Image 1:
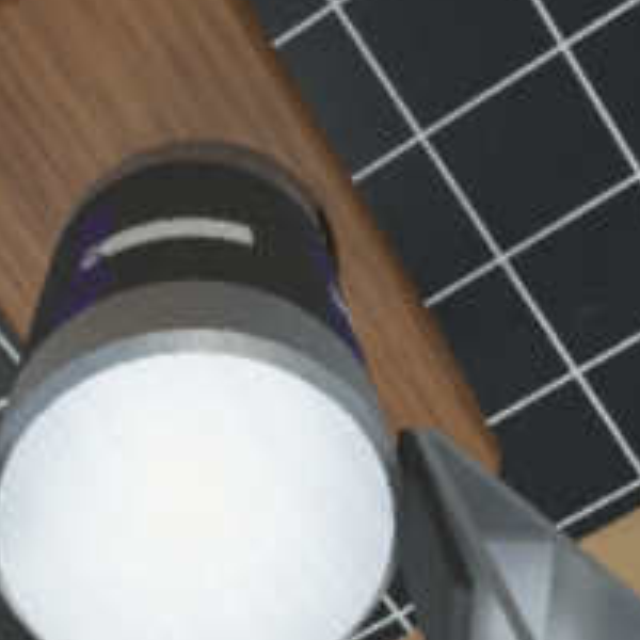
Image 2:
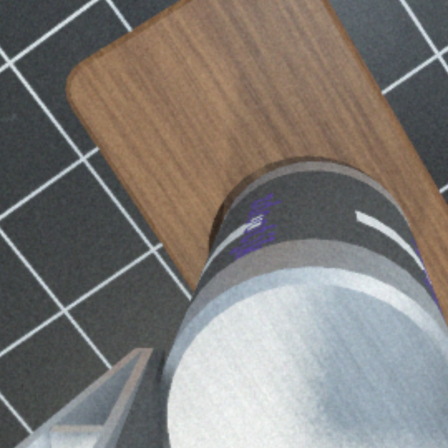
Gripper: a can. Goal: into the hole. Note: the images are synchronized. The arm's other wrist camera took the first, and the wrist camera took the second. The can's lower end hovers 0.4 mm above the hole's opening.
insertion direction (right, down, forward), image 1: [0.00, -0.30, 0.95]
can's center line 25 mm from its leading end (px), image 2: [314, 294]
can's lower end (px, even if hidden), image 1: [190, 271]

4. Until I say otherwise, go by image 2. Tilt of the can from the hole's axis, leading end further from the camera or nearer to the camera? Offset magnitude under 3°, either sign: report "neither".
neither
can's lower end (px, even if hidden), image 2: [315, 256]
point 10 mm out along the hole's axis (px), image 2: [308, 268]

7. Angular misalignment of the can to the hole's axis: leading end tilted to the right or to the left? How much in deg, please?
0°
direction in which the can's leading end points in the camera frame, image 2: [0.01, -0.21, 0.98]
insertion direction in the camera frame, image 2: [0.00, -0.20, 0.98]
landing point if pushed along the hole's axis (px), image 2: [315, 255]
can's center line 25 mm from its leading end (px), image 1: [191, 332]
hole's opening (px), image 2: [308, 254]

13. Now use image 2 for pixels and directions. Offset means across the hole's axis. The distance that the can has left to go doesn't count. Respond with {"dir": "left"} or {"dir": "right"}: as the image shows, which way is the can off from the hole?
{"dir": "right"}
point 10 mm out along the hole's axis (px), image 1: [200, 294]
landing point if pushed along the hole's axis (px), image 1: [190, 271]
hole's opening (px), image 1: [199, 272]

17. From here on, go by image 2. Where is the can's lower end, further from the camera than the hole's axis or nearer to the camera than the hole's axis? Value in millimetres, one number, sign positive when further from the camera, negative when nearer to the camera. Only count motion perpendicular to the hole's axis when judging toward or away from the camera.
0
